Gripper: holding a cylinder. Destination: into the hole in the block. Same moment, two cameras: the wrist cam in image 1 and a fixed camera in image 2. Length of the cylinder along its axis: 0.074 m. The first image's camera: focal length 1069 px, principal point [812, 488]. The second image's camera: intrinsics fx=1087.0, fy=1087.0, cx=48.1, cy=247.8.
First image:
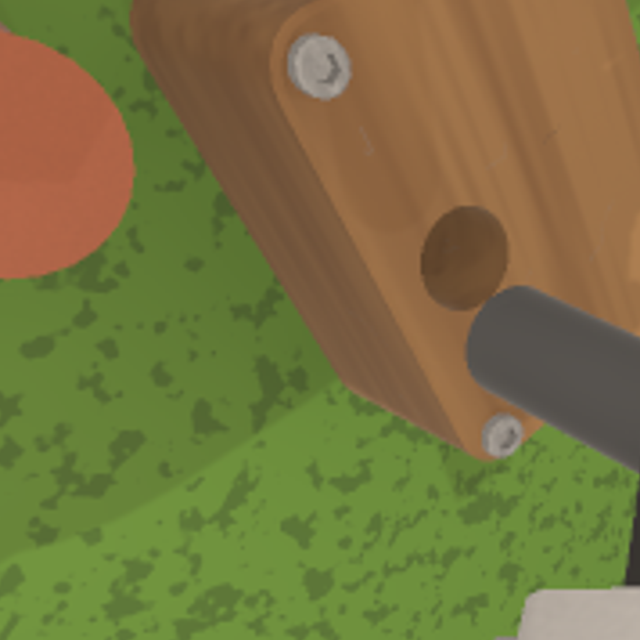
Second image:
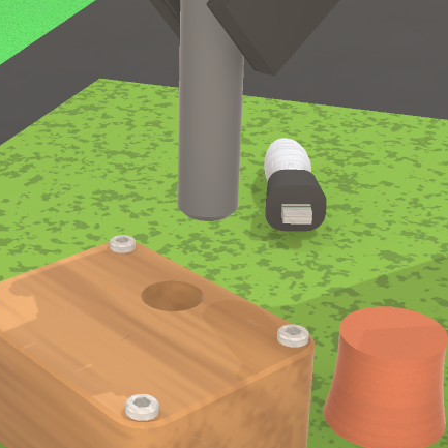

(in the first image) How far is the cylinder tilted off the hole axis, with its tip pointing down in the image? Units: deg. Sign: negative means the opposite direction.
-2
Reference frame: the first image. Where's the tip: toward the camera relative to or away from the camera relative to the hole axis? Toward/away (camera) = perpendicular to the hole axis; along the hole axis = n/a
toward
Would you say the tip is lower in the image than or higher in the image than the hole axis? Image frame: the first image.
lower
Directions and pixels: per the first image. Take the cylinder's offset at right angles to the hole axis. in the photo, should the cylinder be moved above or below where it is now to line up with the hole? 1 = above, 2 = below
1
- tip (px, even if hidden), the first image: [504, 335]
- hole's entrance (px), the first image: [466, 259]
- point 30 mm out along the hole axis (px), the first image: [622, 321]
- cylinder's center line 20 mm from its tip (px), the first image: [617, 393]
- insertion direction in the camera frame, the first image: [-0.80, -0.36, 0.48]
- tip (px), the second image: [207, 212]
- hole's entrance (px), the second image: [172, 295]
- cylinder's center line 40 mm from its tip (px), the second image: [212, 40]
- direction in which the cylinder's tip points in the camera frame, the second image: [0.04, 0.91, 0.41]
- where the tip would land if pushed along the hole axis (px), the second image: [205, 284]
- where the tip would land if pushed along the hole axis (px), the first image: [409, 294]
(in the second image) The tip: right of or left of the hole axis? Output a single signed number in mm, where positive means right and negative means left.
7.8
